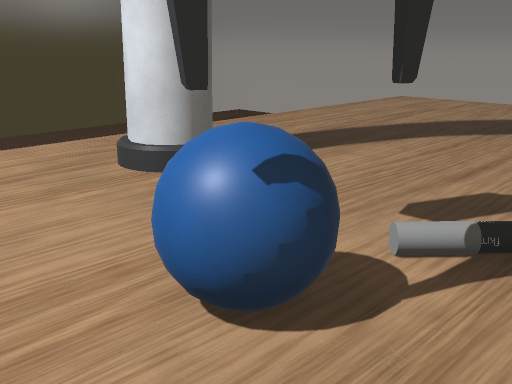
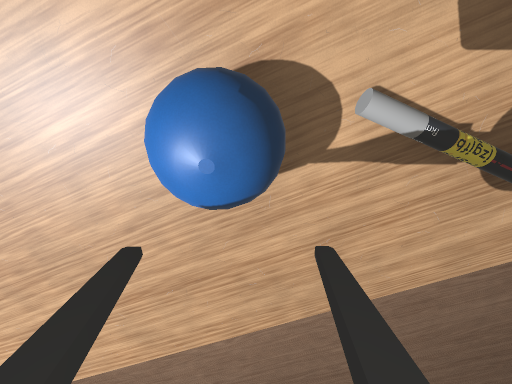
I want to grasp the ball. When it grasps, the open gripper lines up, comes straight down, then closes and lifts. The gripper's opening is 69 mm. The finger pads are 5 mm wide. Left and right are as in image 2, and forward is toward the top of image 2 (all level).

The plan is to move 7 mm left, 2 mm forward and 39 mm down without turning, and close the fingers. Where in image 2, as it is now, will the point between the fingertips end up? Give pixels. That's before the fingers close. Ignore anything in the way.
[222, 199]

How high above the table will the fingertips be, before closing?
48 mm

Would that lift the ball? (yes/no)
no
